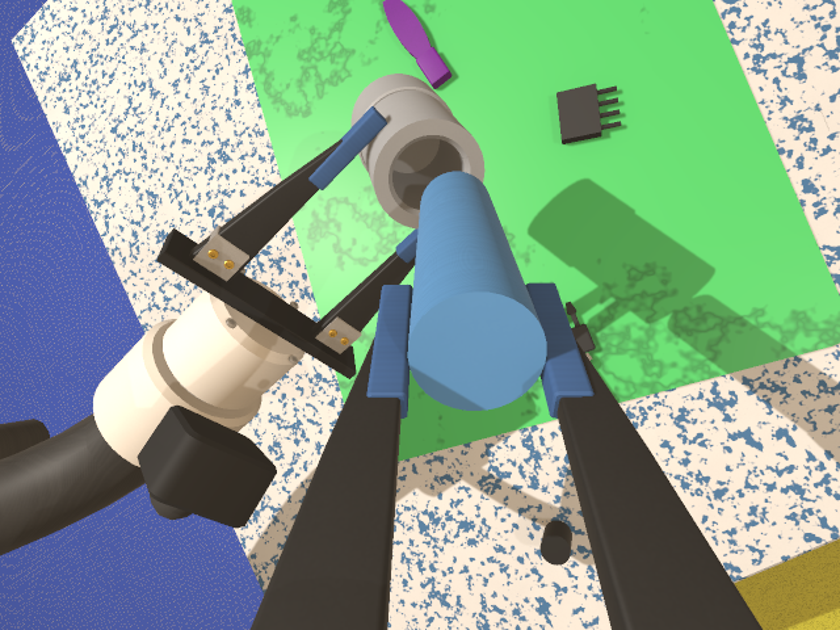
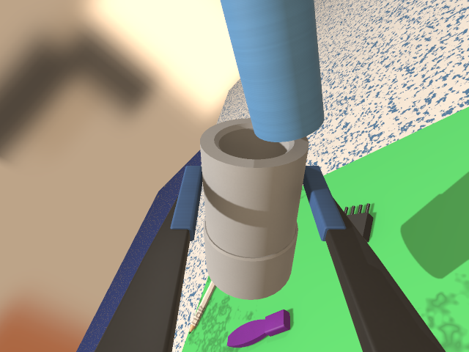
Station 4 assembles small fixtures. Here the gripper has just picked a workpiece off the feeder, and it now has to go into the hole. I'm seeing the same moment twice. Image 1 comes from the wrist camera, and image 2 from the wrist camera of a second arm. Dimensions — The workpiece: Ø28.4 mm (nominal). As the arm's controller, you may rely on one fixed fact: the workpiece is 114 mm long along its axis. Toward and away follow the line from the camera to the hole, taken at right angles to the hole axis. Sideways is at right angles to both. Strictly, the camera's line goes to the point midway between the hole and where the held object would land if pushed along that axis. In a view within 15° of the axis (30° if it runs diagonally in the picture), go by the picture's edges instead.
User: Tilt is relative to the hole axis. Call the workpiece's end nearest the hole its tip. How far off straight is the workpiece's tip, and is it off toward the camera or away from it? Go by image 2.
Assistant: 6°, away from the camera
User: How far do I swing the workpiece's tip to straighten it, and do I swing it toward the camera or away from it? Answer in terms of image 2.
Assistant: 6°, toward the camera
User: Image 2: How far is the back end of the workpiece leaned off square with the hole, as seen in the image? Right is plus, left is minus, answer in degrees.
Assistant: -15°
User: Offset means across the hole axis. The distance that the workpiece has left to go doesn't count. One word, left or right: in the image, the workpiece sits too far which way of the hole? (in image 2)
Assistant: right
